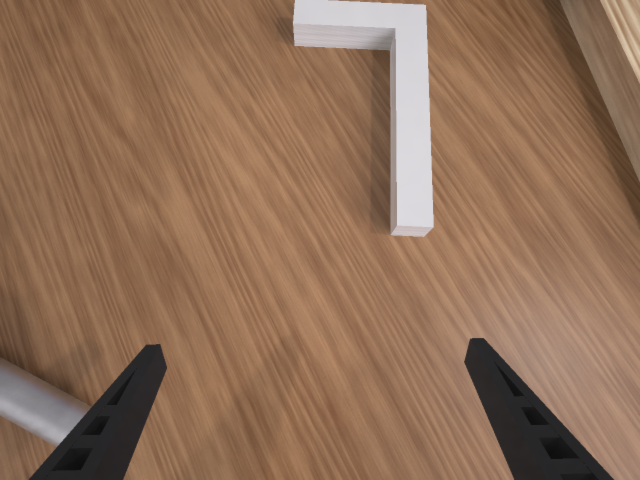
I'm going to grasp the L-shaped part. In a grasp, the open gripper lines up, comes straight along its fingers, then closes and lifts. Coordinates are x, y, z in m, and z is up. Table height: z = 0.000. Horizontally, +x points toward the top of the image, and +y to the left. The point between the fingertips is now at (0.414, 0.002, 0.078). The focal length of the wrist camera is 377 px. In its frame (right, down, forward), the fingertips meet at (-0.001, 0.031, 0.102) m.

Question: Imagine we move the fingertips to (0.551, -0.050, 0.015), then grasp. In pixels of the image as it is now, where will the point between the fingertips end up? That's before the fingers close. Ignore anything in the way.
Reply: (415, 81)

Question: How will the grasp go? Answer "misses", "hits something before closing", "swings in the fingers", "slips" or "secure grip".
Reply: secure grip

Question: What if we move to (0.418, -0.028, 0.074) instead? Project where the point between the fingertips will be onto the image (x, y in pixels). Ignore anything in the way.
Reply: (421, 338)

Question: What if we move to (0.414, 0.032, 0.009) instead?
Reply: (249, 350)

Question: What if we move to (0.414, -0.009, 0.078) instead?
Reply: (355, 352)

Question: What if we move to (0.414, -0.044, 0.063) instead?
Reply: (465, 352)
